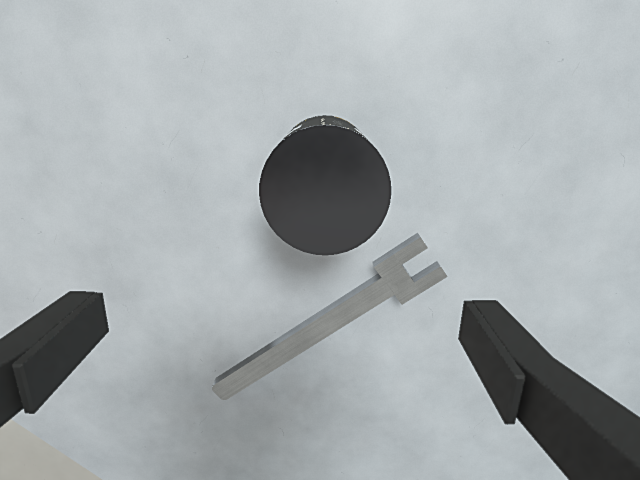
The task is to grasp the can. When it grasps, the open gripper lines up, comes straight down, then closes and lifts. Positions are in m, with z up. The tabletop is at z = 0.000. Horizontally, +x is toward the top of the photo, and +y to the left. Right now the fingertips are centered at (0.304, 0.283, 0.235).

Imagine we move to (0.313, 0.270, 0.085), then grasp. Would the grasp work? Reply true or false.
true

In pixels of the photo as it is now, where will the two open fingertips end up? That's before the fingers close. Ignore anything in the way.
(246, 178) and (407, 181)

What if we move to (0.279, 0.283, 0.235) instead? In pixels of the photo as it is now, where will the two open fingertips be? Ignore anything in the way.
(120, 383) and (451, 390)

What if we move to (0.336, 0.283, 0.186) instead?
(158, 167) and (428, 172)

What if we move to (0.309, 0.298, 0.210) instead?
(96, 260) and (393, 266)
